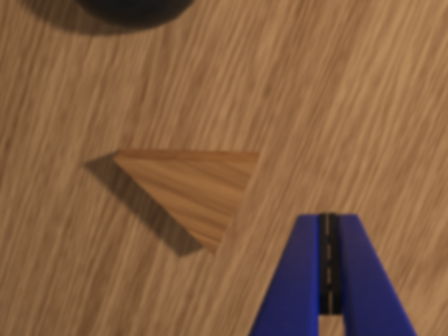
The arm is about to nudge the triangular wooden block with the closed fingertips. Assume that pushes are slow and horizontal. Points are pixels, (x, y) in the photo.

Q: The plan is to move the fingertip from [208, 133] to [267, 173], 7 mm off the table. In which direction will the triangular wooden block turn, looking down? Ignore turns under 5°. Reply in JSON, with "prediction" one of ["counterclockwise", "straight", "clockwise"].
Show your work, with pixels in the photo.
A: In the photo, it goes mostly right.
The center of mass is at [198, 187].
The push's line passes above the center of mass.
Pushing right, above the center of mass, turns it clockwise.
Answer: {"prediction": "clockwise"}
